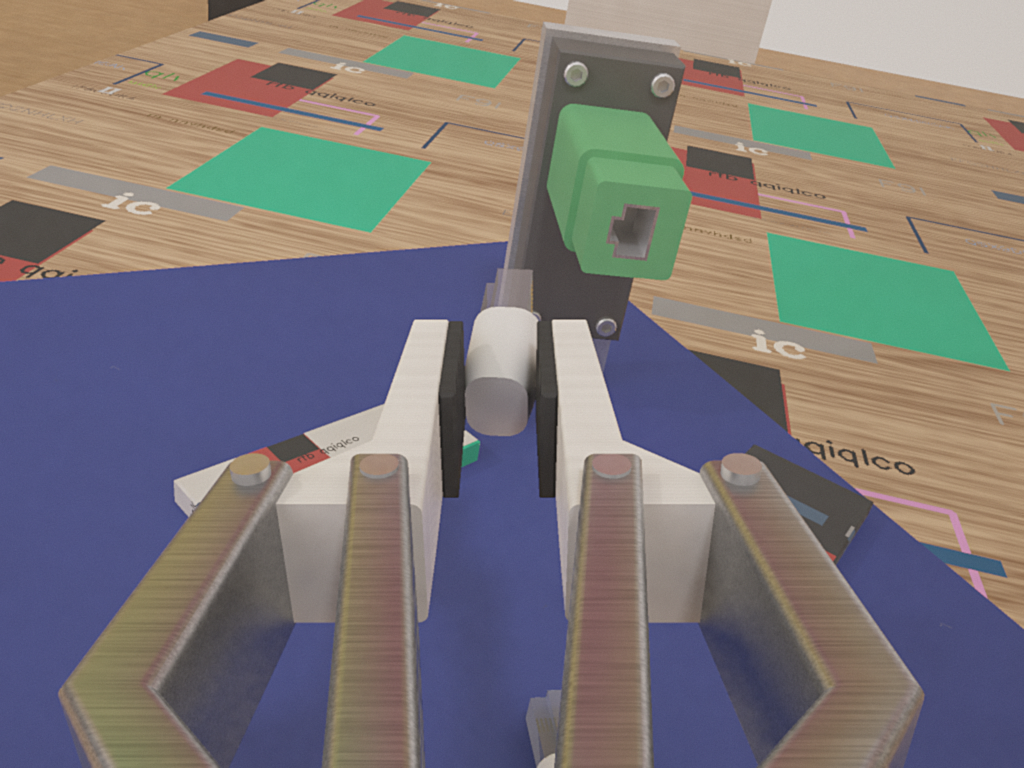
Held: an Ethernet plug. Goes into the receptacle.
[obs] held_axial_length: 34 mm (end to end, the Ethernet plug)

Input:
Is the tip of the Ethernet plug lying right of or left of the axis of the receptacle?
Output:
left

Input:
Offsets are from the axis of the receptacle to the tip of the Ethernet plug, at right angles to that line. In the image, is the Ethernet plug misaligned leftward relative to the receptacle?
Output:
Yes

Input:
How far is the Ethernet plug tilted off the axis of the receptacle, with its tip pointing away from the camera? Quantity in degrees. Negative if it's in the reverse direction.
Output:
-2

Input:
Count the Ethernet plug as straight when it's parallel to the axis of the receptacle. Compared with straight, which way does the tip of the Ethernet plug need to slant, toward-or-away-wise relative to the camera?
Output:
Away from the camera

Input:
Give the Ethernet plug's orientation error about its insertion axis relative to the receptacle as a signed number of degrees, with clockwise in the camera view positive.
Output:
-9°

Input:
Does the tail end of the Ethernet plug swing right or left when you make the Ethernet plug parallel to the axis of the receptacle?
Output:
right

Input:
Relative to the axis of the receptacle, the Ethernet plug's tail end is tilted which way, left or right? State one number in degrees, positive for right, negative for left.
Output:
-11

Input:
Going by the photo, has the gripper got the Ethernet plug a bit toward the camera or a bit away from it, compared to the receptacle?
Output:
A bit toward the camera, 13.9 mm.

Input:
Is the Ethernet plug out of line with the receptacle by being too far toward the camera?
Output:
Yes

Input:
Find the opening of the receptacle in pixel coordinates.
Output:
(635, 232)

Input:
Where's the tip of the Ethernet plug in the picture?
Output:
(515, 294)

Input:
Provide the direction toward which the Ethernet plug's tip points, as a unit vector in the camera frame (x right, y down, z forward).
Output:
[0.10, -0.62, 0.78]

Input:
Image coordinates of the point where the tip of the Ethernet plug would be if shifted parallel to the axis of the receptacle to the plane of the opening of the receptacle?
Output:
(502, 220)
